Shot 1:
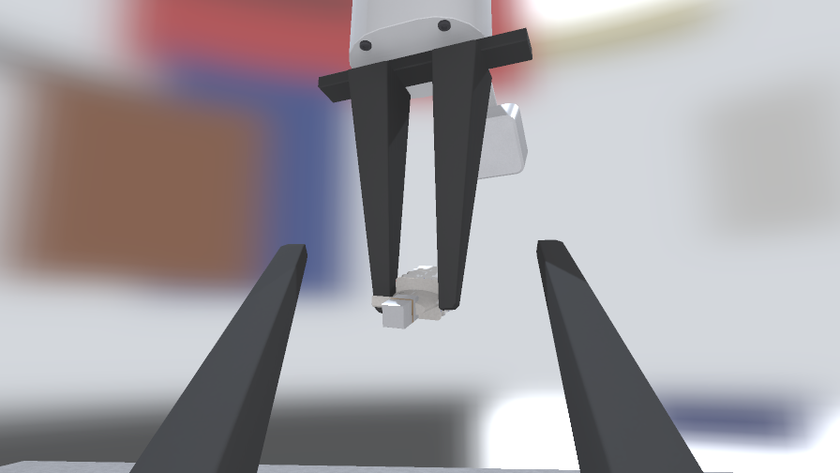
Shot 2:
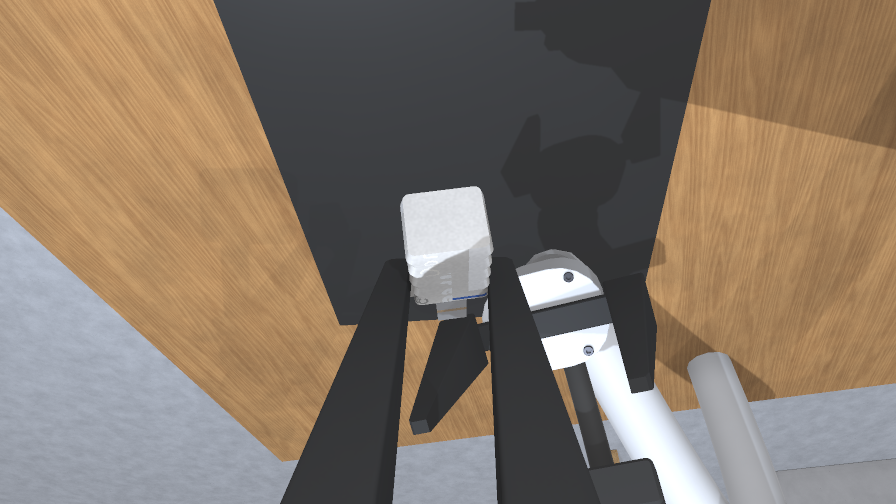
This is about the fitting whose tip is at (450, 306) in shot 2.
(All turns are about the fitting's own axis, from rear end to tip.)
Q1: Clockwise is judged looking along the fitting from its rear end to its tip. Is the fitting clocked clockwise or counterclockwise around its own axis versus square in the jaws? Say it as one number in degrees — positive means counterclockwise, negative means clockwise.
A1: +7
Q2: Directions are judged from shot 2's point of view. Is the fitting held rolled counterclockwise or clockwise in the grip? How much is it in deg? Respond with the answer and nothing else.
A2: Counterclockwise, 7 degrees
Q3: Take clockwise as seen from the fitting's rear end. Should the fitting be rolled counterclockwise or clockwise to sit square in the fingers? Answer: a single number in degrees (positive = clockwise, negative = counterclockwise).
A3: +7
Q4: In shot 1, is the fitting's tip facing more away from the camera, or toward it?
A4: Toward
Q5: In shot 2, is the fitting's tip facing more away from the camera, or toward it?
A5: Away
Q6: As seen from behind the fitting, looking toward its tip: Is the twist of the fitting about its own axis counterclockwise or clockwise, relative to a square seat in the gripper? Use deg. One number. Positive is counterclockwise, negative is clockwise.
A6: +7
